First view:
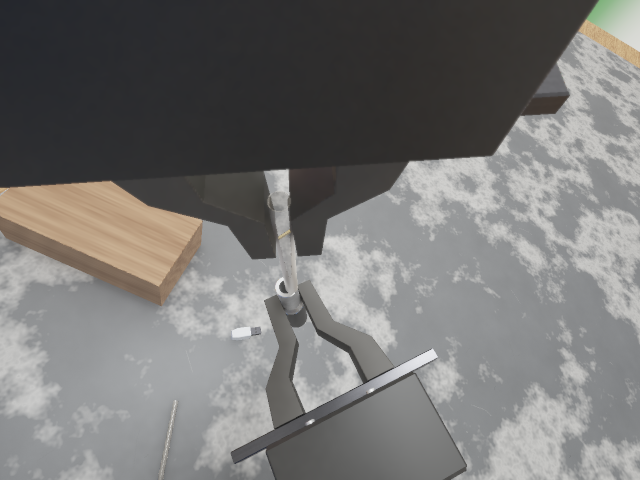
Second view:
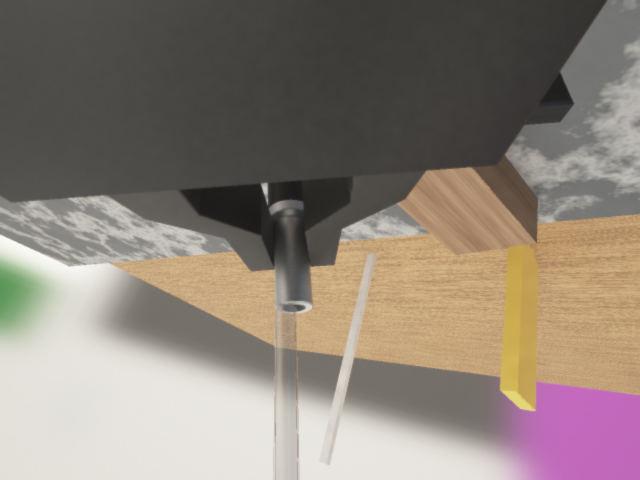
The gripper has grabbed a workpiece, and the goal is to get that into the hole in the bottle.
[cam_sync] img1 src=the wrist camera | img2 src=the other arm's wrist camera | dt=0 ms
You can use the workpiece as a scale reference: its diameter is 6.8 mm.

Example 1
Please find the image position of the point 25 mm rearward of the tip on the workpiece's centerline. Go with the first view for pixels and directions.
(289, 275)
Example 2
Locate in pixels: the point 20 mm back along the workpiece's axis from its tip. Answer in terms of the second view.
(285, 372)
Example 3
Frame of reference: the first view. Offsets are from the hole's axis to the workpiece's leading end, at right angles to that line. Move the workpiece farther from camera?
Yes
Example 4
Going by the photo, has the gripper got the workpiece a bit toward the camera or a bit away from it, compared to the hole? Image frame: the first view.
A bit toward the camera, 1.5 mm.
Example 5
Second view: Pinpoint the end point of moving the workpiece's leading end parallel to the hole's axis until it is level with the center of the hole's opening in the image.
(285, 307)
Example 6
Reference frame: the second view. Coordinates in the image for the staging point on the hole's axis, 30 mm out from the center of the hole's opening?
(299, 408)
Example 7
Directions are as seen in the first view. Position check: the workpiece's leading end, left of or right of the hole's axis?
Right
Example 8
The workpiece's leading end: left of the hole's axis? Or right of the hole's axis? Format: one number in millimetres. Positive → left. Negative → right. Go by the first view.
-2.9
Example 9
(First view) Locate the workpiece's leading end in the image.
(291, 287)
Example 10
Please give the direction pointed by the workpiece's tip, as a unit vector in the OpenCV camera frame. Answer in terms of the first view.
[-0.04, 0.34, 0.94]
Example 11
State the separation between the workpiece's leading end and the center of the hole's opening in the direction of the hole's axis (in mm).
0.4
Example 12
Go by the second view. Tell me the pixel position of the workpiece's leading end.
(285, 308)
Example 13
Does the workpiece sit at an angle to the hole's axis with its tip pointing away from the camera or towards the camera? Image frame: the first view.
Away
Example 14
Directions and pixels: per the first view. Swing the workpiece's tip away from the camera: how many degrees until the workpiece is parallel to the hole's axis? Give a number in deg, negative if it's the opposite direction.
-3
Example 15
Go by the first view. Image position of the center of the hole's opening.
(285, 286)
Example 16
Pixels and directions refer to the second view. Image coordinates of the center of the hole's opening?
(294, 308)
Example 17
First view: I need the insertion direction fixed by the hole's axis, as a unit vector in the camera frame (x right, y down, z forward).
[0.01, 0.38, 0.92]
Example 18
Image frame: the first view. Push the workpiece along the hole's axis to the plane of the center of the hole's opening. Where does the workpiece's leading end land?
(291, 287)
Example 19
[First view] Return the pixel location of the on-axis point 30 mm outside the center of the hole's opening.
(280, 269)
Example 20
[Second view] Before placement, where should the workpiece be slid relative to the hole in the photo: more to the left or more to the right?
It should be slid more to the right.
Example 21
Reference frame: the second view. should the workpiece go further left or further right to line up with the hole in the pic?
further right
